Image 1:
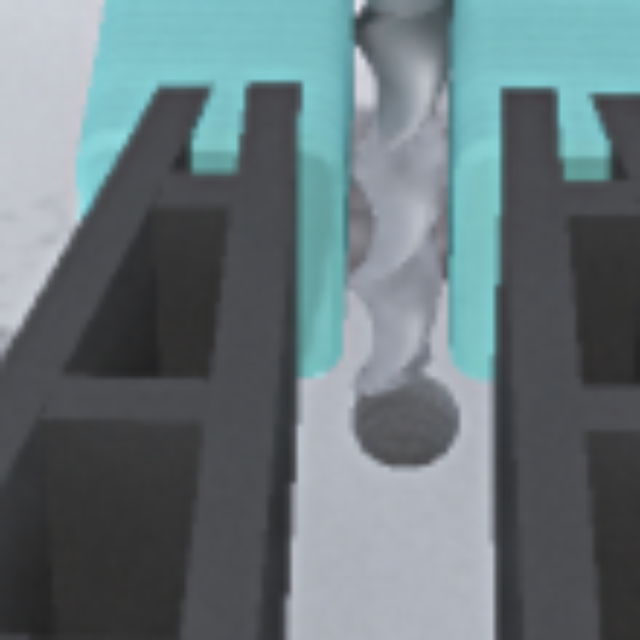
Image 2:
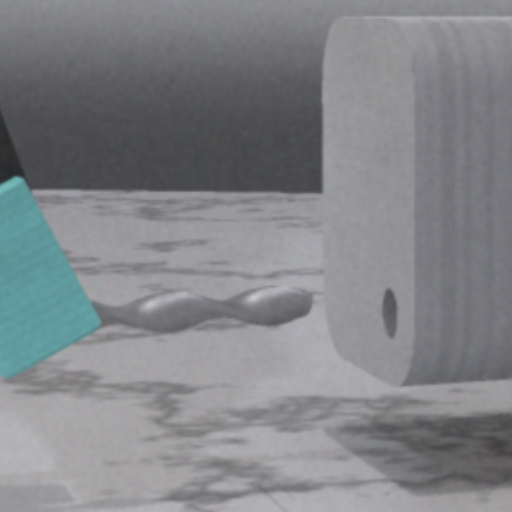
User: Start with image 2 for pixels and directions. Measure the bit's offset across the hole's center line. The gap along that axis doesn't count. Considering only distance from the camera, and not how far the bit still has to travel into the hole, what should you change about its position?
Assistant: Move it farther from the camera
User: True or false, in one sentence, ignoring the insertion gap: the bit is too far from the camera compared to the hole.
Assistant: False, it is not too far from the camera.
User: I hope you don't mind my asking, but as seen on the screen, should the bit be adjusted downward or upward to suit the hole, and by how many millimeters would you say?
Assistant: Downward, 2 mm
